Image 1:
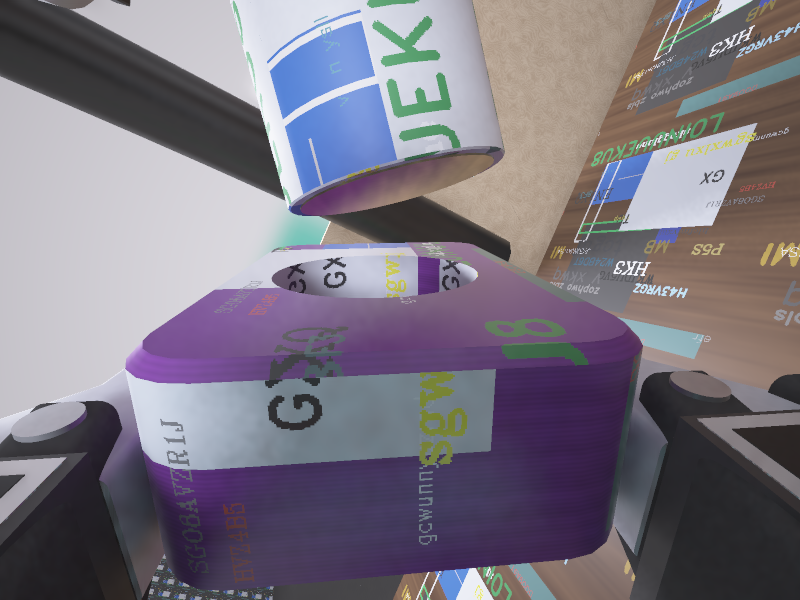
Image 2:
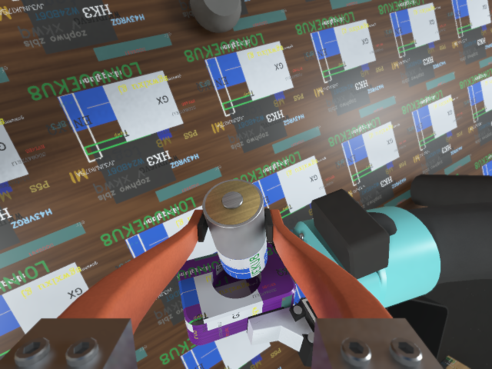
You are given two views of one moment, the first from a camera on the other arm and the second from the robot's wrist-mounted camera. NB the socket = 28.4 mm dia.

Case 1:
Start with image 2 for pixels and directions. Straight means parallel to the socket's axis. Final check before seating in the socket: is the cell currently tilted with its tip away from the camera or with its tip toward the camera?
It is tilted with its tip 16° away from the camera.

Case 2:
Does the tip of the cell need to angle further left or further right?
Further left

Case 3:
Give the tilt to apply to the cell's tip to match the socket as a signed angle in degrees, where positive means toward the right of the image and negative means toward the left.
-6°

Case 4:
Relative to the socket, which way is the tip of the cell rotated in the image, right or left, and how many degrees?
Right, 6 degrees

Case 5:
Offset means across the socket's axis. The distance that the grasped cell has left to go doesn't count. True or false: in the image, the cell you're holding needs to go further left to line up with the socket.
True

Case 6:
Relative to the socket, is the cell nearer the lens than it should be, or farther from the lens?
Farther

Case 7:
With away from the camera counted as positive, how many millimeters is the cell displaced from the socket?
4.2 mm

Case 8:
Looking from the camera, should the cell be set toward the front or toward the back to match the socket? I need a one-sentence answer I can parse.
It should be set toward the front.
